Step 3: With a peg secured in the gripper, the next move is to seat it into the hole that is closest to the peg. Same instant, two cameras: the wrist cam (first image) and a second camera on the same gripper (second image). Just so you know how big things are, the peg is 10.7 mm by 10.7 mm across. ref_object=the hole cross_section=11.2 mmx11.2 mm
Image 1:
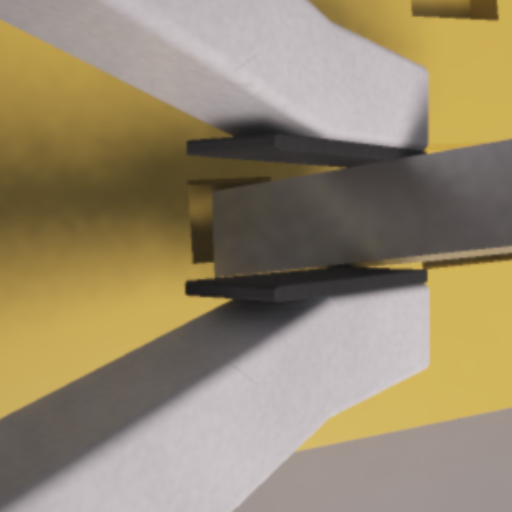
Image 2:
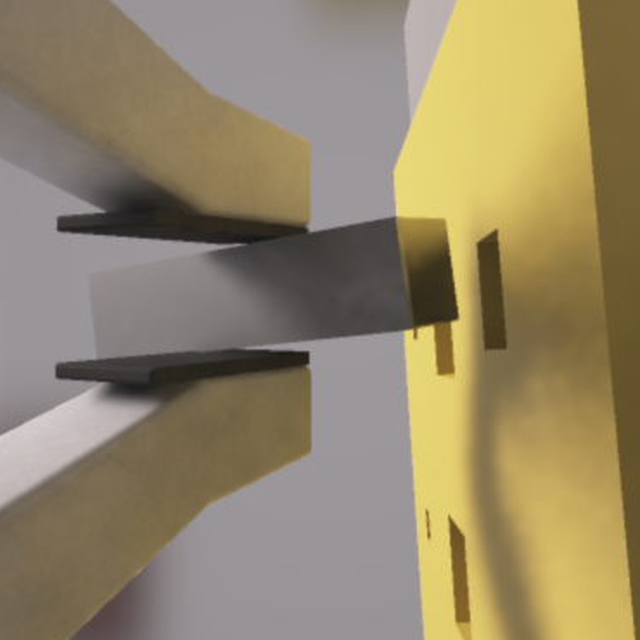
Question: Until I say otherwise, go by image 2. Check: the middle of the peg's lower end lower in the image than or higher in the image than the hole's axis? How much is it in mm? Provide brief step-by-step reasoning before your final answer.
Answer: Tip at (431, 270), hole at (490, 292)
Gap along the axis ≈ 5.7 mm
Pushed straight in, it lands at (489, 267)
Its miss has a component of 25.2 px up in the image
Scale that way ≈ 10.22 px/mm
Offset = 25.2 / 10.22 = 2.5 mm
So: Higher, 2.5 mm
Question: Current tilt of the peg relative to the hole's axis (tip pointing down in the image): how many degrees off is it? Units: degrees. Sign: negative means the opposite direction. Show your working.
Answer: Tip at (431, 270)
30 mm back along its center line: (201, 303)
If it were straight, that would be at (124, 287)
The difference has a component of 19.7 px down in the image
At about 9.32 px/mm, that's 19.7 / 9.32 = 2.1 mm
Its tail end leans asin(2.1 / 30) = 4° that way, so its tip points up in the image
So: -4
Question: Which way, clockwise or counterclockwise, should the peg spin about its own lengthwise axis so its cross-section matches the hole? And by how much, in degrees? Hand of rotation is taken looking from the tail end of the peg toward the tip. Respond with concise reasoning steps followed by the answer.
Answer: Across its tip, its midline runs from (423, 216) to (438, 324)
Matched to the hole, that would run from (425, 217) to (436, 325)
So it's rolled about 4° clockwise
So: Counterclockwise, 4 deg
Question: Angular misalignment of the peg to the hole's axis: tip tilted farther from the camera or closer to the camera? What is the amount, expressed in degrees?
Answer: Closer, 33 deg
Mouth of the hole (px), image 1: (232, 219)
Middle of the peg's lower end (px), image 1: (242, 236)
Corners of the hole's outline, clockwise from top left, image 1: (187, 180), (270, 176), (276, 256), (192, 264)
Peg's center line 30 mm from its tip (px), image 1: (441, 208)
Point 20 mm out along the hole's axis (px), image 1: (271, 210)
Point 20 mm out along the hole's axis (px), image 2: (286, 304)
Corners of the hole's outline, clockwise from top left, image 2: (476, 242), (497, 227), (507, 350), (484, 350)
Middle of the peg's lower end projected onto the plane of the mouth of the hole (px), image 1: (232, 237)
